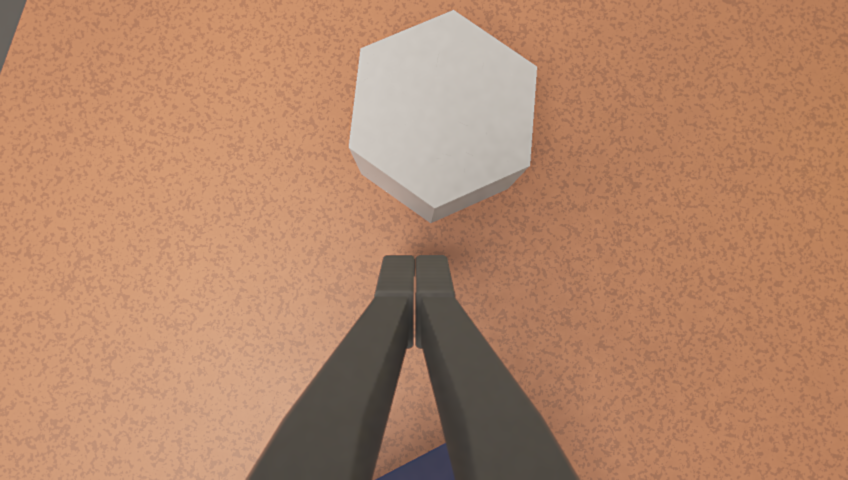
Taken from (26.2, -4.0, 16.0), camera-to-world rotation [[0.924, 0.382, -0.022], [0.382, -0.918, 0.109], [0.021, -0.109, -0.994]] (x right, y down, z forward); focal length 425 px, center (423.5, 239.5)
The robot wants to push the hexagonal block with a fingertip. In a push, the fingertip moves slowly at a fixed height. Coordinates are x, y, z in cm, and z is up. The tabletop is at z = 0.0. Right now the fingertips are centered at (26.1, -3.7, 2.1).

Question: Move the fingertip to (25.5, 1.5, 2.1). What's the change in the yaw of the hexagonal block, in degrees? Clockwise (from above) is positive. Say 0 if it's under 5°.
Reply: -16

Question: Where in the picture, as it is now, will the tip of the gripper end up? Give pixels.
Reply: (457, 129)

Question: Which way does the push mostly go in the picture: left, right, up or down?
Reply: up

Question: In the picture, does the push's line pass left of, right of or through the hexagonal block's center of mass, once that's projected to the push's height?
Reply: Right of it
